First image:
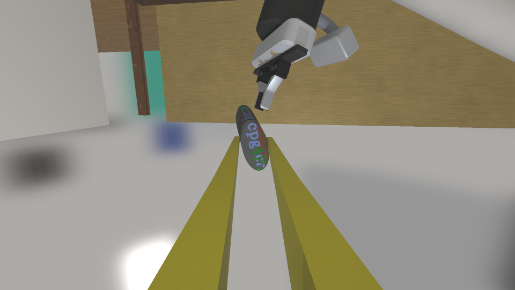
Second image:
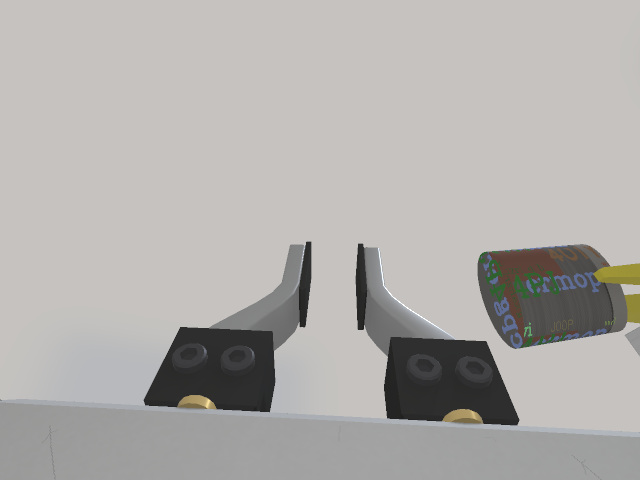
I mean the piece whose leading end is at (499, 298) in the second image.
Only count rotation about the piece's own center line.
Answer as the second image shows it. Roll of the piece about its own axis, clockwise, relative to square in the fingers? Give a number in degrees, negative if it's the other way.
13.4
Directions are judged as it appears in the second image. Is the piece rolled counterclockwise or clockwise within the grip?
clockwise
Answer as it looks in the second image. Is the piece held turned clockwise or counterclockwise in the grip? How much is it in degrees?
13.4 degrees clockwise
